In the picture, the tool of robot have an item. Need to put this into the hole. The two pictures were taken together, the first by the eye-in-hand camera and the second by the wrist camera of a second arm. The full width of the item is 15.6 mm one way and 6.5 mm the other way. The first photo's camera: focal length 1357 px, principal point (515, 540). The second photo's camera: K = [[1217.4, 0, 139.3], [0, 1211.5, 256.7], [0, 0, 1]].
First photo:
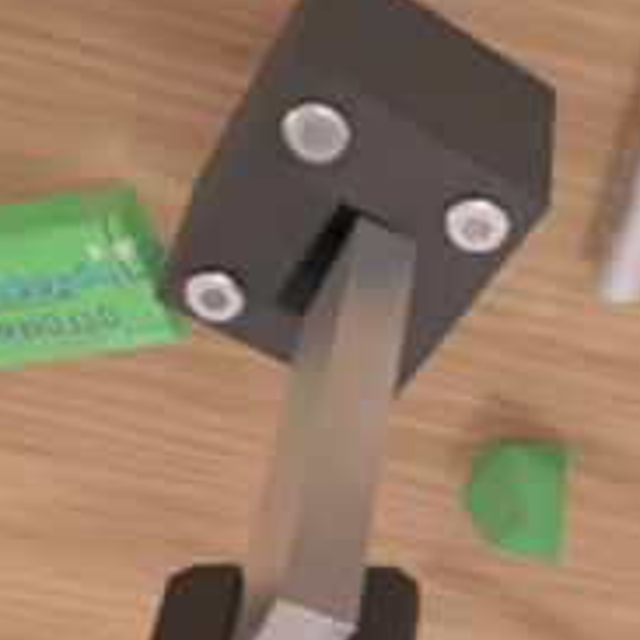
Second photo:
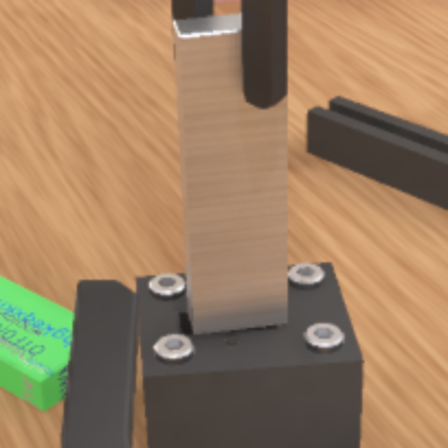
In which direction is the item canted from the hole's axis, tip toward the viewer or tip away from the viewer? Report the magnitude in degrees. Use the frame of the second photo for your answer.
0 degrees
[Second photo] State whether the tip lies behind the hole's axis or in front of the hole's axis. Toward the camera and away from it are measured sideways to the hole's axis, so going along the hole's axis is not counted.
in front
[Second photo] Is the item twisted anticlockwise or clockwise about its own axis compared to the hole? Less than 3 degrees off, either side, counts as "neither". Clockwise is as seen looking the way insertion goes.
anticlockwise
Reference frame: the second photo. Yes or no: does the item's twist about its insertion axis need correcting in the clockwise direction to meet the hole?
Yes
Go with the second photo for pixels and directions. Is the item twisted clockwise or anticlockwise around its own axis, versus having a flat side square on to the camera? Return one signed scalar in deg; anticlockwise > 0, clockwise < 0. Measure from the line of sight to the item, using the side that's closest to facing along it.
10
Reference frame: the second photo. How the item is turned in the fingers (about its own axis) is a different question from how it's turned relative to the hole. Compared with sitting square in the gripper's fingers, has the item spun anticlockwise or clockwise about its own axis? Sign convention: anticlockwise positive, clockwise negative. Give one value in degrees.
-31
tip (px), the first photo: (359, 282)
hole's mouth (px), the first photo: (334, 272)
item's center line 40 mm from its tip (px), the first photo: (303, 556)
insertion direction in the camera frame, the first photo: [0.05, -0.74, 0.68]
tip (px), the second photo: (237, 318)
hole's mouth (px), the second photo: (227, 318)
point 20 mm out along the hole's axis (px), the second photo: (224, 216)
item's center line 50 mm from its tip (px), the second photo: (230, 37)
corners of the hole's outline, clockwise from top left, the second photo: (178, 310), (272, 303), (277, 326), (181, 333)
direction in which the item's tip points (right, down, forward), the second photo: [0.06, 0.85, 0.53]
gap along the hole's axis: 1 mm
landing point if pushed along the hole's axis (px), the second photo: (237, 325)
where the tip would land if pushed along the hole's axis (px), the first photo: (360, 274)
